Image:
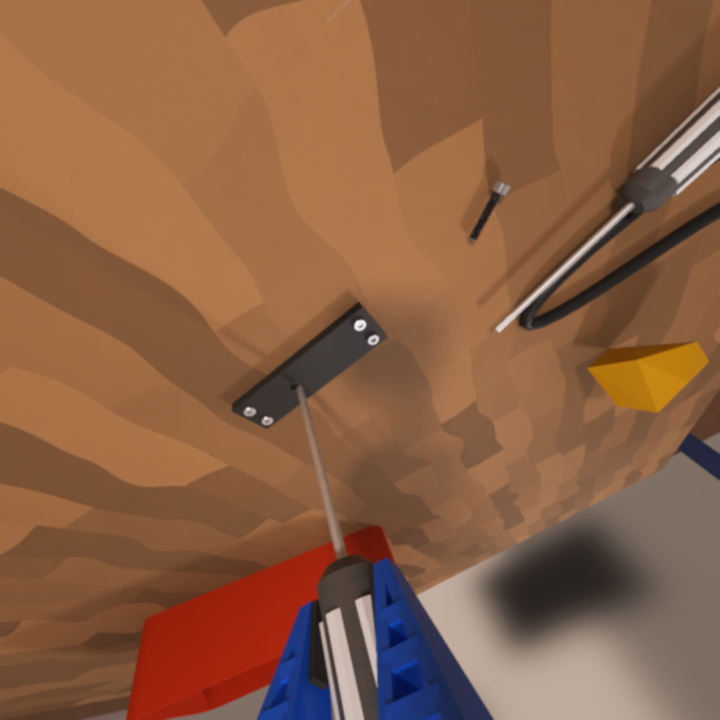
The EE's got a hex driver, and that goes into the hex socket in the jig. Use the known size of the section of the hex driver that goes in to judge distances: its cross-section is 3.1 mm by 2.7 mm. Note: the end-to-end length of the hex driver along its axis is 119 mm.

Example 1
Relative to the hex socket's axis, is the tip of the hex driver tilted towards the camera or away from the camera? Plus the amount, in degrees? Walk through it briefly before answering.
If it were straight, the hex driver would be seen about 45° from end-on
It's seen about 45° from end-on
Its tail end leans 45 - 45 = 0°
=> 0°
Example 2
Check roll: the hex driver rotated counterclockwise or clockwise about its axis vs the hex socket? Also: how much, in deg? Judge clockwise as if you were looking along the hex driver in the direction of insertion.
Hard to tell from this view: somewhere between 15° clockwise and 33° counterclockwise. I'd look again from closer, or from another side.
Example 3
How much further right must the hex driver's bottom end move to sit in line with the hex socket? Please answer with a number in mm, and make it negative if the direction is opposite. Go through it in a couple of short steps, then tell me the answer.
Tip at [299, 387], hex socket at [294, 387]
Gap along the axis ≈ 2.6 mm
Pushed straight in, it lands at [299, 384]
Its miss has a component of 5.3 px right
Scale that way ≈ 2.22 px/mm
Offset = 5.3 / 2.22 = 2.4 mm
=> -2.4
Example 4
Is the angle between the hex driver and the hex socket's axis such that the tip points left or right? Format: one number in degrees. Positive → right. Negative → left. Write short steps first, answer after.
Tip at [299, 387]
50 mm back along its center line: [326, 493]
If it were straight, that would be at [324, 493]
The difference has a component of 2.0 px right
At about 3.13 px/mm, that's 2.0 / 3.13 = 0.6 mm
Its tail end leans asin(0.6 / 50) = 1° that way, so its tip points left
=> -1
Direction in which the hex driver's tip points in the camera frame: [-0.30, -0.61, 0.73]
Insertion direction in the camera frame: [-0.29, -0.61, 0.74]
